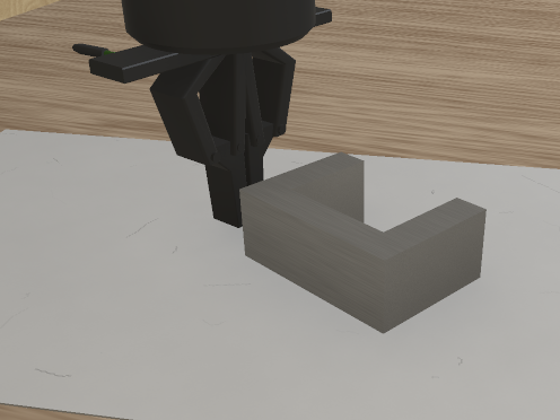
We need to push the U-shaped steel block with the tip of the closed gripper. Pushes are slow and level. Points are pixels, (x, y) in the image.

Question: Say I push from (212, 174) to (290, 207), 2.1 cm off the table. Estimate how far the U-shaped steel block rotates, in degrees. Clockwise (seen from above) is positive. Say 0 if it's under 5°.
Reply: 0
